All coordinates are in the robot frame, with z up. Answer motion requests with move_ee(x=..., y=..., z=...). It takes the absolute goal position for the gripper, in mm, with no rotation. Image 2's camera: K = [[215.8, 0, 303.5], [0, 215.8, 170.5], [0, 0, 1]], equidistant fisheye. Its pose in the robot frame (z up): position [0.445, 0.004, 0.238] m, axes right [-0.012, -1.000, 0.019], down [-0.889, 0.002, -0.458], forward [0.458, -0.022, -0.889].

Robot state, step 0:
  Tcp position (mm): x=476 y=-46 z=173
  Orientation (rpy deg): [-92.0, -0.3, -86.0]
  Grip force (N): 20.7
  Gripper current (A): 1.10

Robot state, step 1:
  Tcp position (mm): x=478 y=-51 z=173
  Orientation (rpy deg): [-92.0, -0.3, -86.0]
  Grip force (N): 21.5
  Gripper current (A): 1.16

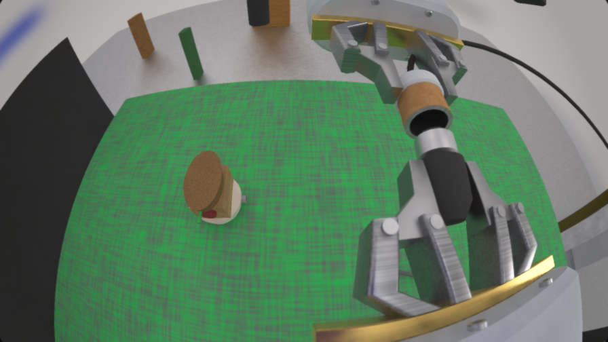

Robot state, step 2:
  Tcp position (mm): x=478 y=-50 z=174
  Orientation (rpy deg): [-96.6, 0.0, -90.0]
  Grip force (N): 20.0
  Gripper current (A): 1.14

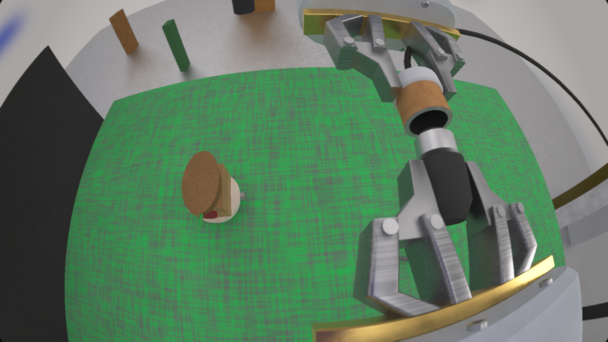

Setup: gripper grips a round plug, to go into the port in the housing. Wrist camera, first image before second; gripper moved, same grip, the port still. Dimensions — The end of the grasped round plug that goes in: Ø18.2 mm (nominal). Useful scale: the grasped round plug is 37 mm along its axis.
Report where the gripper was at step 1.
x=478 y=-51 z=173

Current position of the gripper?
x=478 y=-50 z=174

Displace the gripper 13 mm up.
move_ee(x=478, y=-50, z=187)

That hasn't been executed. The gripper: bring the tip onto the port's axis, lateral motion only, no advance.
move_ee(x=478, y=-50, z=174)
